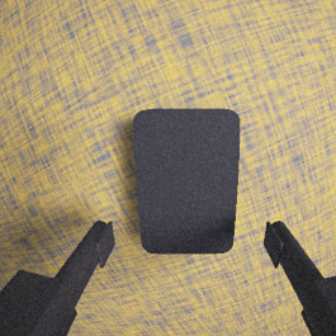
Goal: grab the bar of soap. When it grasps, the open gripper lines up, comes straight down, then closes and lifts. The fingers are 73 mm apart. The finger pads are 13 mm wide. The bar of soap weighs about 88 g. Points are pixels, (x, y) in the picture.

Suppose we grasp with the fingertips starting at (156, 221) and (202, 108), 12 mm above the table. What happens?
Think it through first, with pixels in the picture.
Way in: a finger hits the bar of soap at (216, 112).
Answer: A finger hits the bar of soap on the way in.
